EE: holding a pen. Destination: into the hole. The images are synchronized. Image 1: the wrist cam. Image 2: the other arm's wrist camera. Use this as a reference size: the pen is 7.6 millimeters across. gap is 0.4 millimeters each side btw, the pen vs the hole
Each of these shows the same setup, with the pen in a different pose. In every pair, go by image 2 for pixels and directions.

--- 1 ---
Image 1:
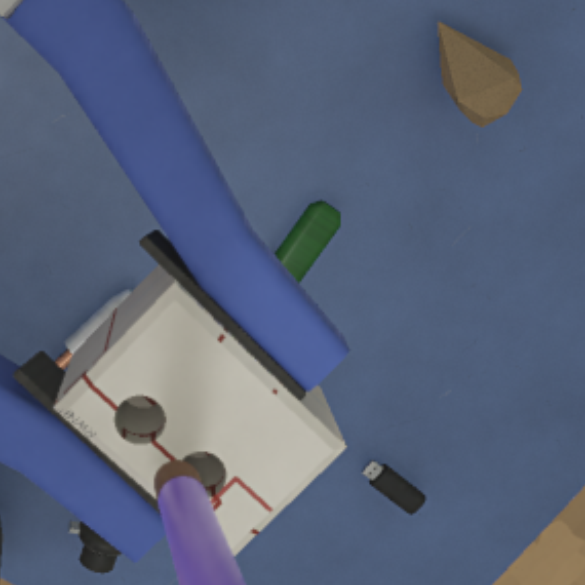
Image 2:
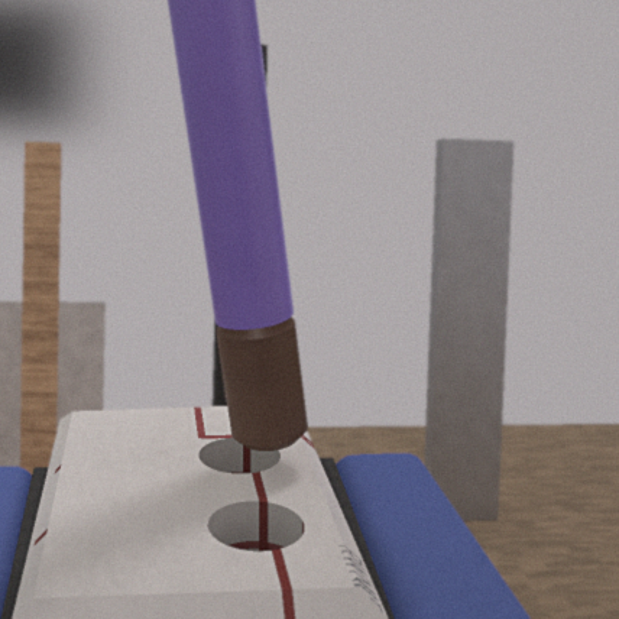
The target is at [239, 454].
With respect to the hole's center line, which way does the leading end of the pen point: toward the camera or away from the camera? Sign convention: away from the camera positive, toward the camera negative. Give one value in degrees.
2
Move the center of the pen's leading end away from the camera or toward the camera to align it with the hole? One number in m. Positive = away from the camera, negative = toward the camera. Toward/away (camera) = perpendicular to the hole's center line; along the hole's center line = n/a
0.0027
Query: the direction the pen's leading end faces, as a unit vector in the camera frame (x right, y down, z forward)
[0.16, 0.96, 0.25]

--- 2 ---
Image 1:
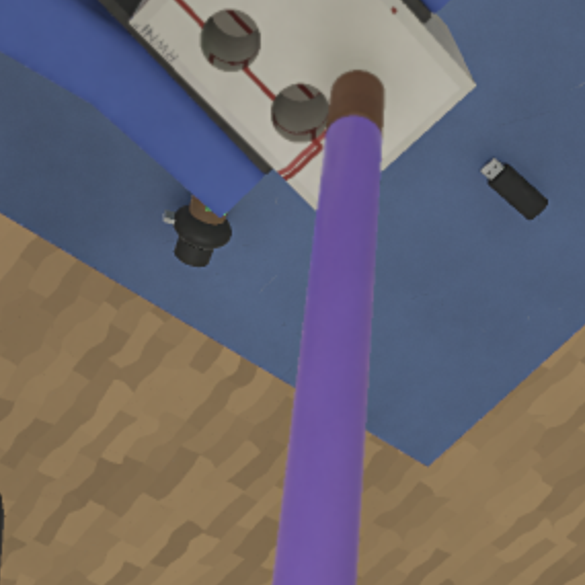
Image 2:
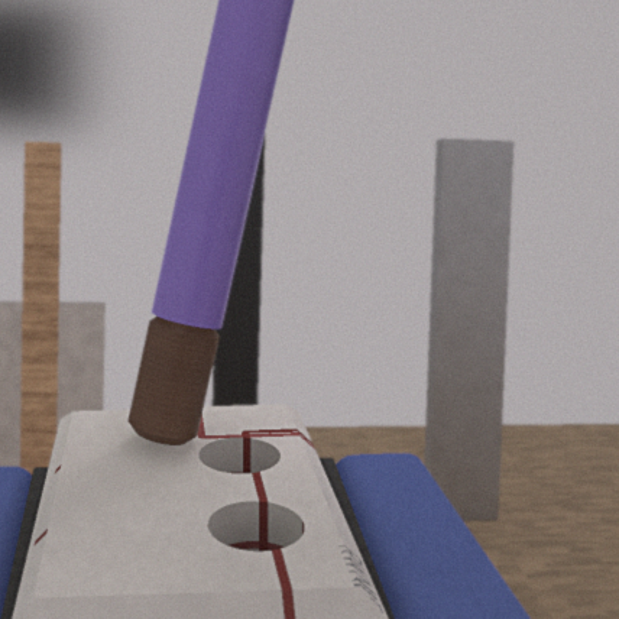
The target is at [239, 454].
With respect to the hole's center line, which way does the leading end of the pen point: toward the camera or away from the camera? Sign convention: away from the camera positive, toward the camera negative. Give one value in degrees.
-9
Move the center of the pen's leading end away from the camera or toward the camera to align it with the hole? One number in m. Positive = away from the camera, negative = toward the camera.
-0.0027
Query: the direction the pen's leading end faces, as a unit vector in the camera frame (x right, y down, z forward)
[-0.21, 0.97, 0.09]

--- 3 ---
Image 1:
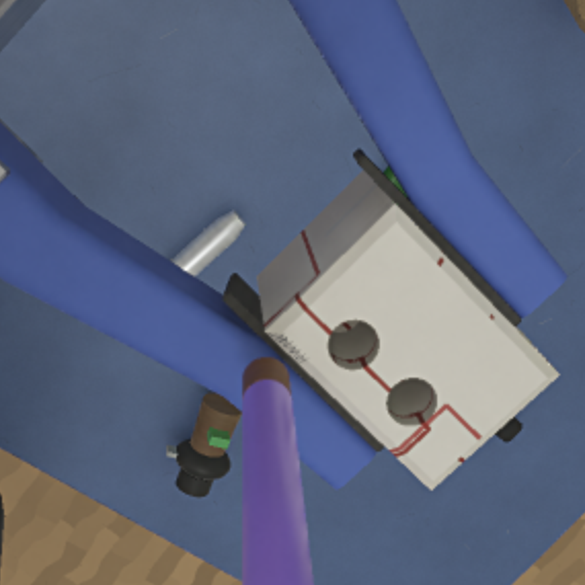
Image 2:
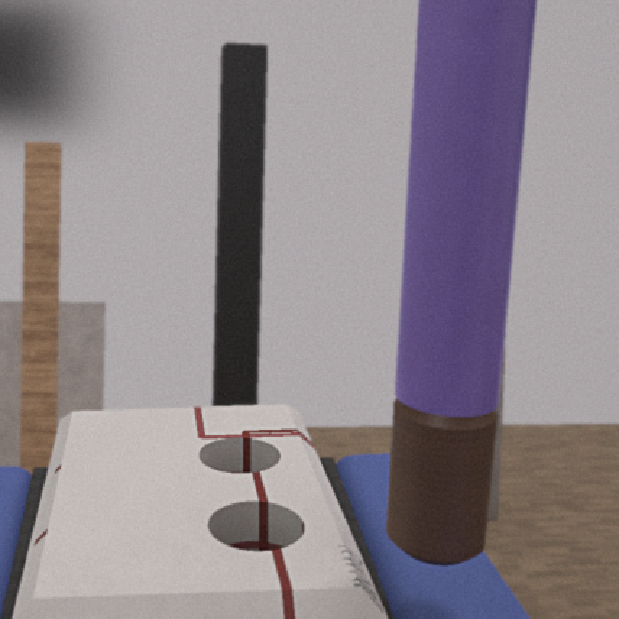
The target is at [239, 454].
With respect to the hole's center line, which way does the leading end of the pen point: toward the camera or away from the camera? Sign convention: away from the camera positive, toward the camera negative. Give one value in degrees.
1
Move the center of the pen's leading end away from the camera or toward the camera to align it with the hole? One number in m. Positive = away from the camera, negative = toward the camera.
0.0173
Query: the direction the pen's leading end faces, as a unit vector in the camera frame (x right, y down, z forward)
[0.01, 0.97, 0.25]

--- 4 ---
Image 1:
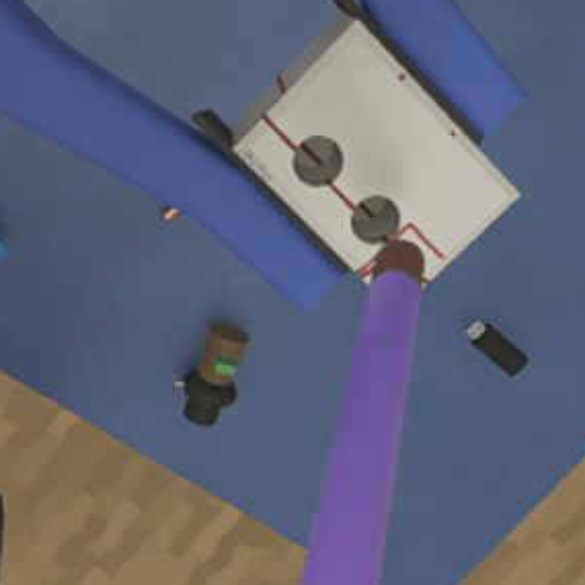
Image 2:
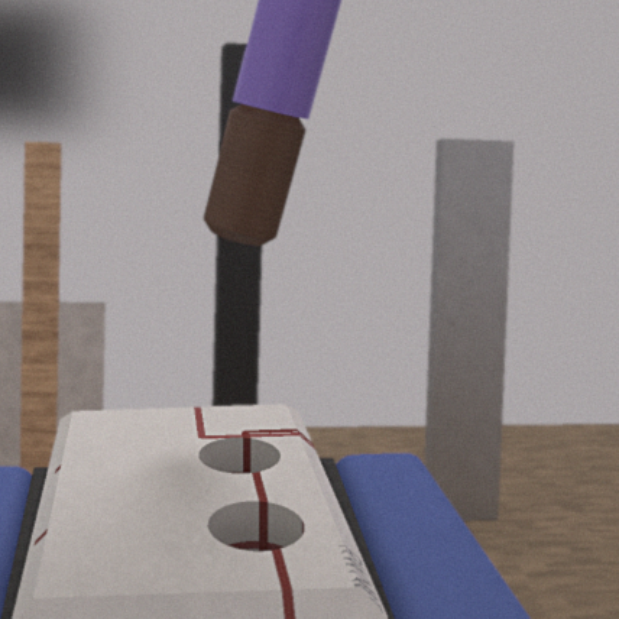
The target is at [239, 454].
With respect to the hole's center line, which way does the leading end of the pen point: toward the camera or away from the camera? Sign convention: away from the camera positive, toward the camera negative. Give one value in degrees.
-2
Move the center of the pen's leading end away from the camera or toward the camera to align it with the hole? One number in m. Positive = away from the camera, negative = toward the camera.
-0.0024
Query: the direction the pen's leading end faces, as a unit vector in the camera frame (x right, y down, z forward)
[-0.23, 0.95, 0.23]

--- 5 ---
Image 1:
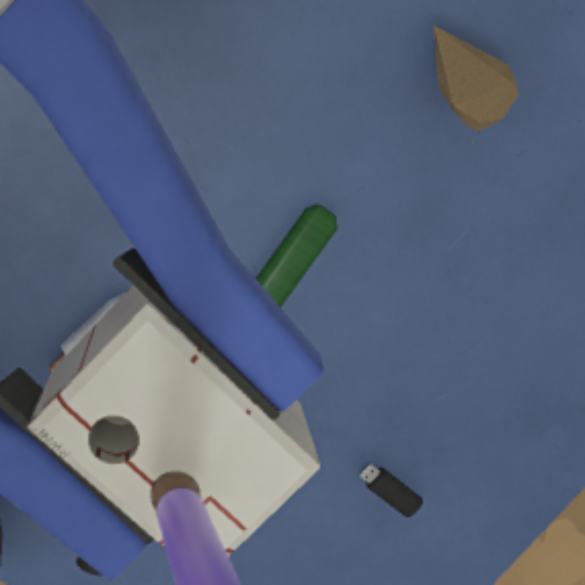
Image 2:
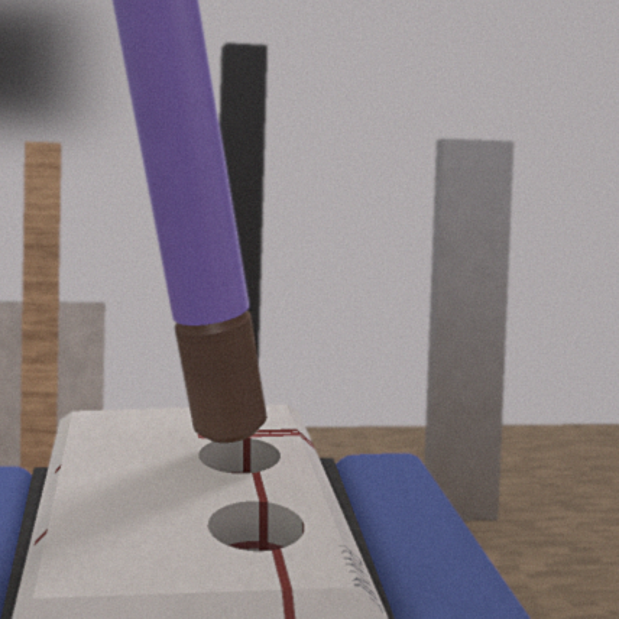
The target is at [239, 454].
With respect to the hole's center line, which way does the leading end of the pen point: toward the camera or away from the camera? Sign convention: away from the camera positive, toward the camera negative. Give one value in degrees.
2
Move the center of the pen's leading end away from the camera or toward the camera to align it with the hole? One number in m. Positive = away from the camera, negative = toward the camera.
0.0011
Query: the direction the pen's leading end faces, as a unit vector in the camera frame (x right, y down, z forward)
[0.18, 0.95, 0.26]
